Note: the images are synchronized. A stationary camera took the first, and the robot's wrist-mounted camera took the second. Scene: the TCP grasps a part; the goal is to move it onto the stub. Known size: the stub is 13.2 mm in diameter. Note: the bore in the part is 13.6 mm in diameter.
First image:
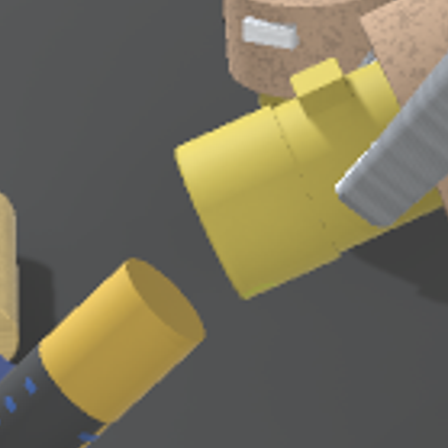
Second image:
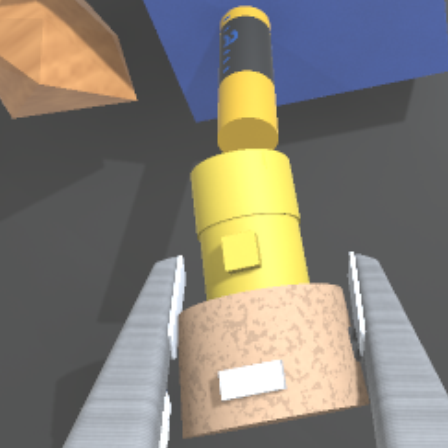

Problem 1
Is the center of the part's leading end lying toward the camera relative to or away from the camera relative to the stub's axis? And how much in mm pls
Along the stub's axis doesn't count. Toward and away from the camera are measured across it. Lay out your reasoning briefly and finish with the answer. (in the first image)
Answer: The first image: leading end at [209, 224], stub at [165, 299]
The second image: leading end at [240, 168], stub at [247, 139]
Let g be the gap along the axis, d the offset away from the first image's camera, and s the offset downward in the first image
s ≈ -3.0 mm
In the first image it looks 9.8 mm out along the axis: 0.95 g + 0.31 d = 9.8
In the second image it looks -1.7 mm across the axis (right is positive): 0.98 d - 0.2 s = -1.7
Solving: g = 11.1 mm, d = -2.3 mm
=> 2.3 mm toward
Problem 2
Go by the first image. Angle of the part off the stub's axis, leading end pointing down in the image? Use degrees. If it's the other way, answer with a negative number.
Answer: -19
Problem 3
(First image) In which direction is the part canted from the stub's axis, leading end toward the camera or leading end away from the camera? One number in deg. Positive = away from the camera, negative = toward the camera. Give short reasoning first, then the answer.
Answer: If it were straight, the part would be seen about 74° from end-on
It's seen about 86° from end-on
Its back end leans 86 - 74 = 12° away from the camera, so its leading end points toward the camera
=> -12
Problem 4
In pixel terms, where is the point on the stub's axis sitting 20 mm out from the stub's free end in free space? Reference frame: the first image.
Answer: [283, 189]
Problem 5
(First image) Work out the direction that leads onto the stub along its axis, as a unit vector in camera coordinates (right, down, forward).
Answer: [-0.70, 0.66, 0.27]
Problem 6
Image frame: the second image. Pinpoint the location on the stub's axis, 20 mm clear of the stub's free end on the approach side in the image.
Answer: [249, 215]
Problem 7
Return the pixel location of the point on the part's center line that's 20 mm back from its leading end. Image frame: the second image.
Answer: [255, 271]
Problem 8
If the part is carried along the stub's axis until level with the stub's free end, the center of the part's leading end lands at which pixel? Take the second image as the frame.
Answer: [239, 128]
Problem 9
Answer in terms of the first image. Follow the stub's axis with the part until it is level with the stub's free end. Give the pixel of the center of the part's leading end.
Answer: [144, 285]
